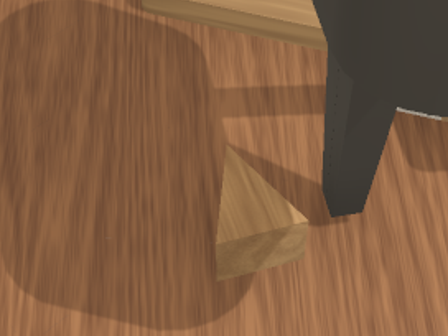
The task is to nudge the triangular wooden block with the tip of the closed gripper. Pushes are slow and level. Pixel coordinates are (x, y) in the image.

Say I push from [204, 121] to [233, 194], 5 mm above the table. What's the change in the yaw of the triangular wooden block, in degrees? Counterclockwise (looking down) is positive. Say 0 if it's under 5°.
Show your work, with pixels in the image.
In the image, it goes mostly down.
The center of mass is at [249, 221]. Projected to the push's height, it's at [249, 232].
The push's line passes through the center of mass.
Pushing down, through the center of mass, slides it with almost no turn.
Answer: 0
